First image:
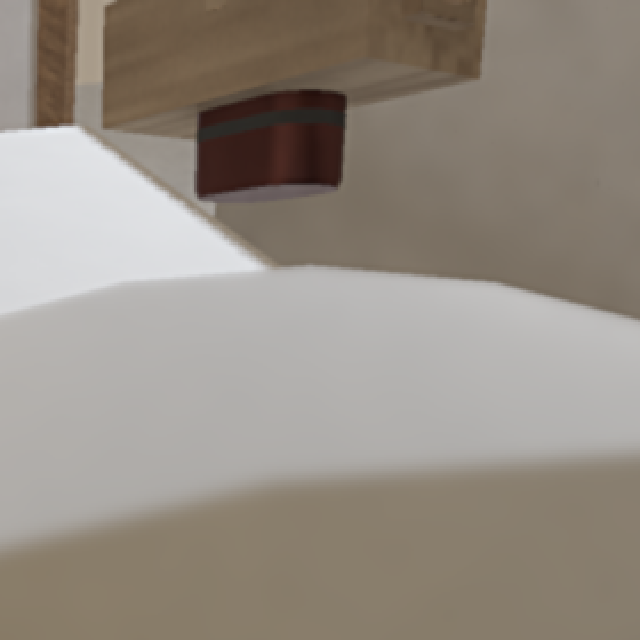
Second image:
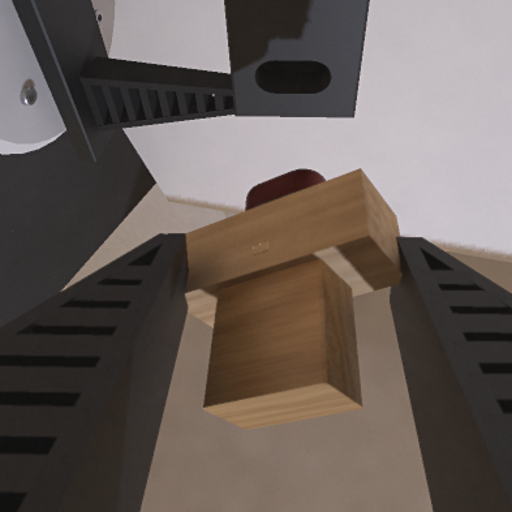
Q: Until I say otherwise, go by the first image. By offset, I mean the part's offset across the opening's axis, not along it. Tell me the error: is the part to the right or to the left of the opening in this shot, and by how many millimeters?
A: To the right, 8.0 millimeters
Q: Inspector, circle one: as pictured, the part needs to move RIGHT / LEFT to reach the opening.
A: Left
